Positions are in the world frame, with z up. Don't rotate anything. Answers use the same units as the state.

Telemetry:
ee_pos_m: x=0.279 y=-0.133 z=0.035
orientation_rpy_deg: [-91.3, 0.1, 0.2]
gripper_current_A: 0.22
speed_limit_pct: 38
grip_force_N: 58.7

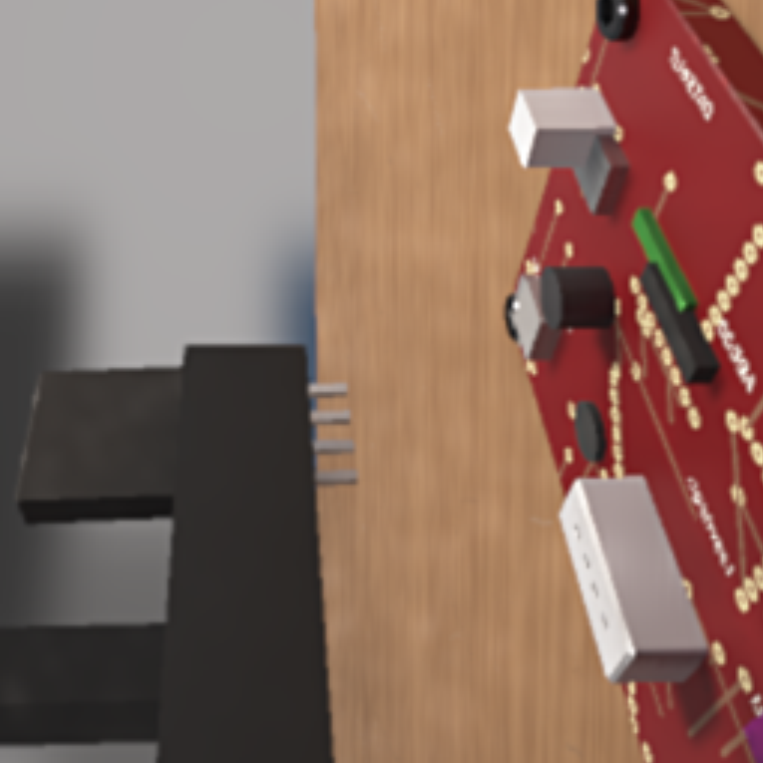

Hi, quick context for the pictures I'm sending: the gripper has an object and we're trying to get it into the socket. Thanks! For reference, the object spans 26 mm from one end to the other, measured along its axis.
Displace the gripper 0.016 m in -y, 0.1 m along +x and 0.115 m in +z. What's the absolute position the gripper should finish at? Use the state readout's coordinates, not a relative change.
x=0.379 y=-0.149 z=0.150
